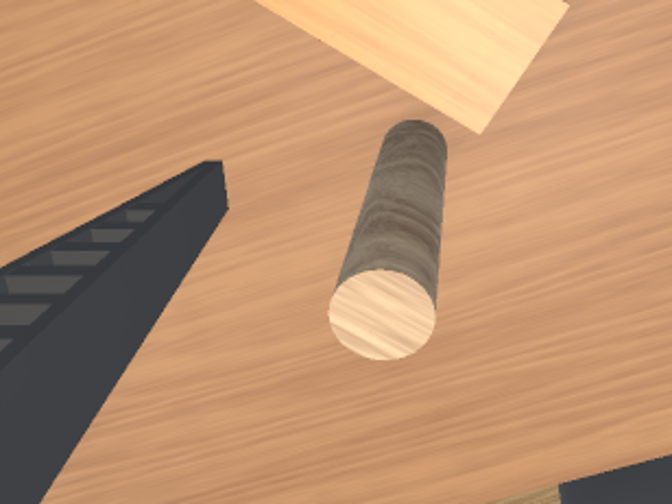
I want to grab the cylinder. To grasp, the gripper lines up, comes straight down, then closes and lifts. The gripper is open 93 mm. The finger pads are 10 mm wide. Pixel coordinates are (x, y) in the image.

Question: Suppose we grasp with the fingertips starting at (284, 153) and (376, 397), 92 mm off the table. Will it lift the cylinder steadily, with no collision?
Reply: No.
